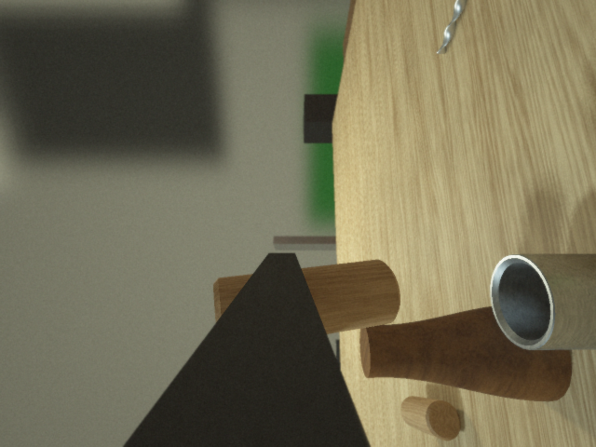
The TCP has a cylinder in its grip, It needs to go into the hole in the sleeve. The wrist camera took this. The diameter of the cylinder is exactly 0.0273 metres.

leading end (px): (385, 290)
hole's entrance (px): (517, 300)
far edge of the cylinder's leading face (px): (373, 291)
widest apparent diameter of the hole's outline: 79 px
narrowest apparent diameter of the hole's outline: 49 px
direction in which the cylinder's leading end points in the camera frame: [0.96, -0.08, 0.25]
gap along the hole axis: 54.4 mm
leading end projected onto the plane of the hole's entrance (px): (510, 290)
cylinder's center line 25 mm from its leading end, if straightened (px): (327, 290)
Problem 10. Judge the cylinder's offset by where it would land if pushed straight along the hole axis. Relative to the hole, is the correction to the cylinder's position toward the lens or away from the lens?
Toward the lens
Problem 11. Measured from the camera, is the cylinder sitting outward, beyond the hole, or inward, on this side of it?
Outward
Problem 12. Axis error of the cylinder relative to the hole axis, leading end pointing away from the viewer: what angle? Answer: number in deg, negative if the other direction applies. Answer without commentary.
+13
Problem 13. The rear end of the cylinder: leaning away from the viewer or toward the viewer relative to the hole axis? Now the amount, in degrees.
13° toward
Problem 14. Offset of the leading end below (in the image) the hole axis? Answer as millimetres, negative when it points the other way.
-4.3
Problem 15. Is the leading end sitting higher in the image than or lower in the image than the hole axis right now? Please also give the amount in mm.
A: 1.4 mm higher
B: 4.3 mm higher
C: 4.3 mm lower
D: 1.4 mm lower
B
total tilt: 15°
